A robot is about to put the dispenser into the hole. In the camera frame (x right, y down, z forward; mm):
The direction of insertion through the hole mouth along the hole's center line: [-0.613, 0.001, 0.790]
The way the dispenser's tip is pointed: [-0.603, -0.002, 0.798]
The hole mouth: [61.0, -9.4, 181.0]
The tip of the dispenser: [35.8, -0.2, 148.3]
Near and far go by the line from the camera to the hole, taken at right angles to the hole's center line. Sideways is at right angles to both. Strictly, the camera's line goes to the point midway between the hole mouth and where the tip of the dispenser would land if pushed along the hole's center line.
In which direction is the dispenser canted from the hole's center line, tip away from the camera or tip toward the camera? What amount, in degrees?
away, 1°

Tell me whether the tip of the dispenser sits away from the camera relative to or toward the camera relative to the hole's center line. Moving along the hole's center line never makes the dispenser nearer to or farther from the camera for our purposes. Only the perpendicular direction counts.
toward

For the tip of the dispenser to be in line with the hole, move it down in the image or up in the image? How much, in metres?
up, 0.0078 m

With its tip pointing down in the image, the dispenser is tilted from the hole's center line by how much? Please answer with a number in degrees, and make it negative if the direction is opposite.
0
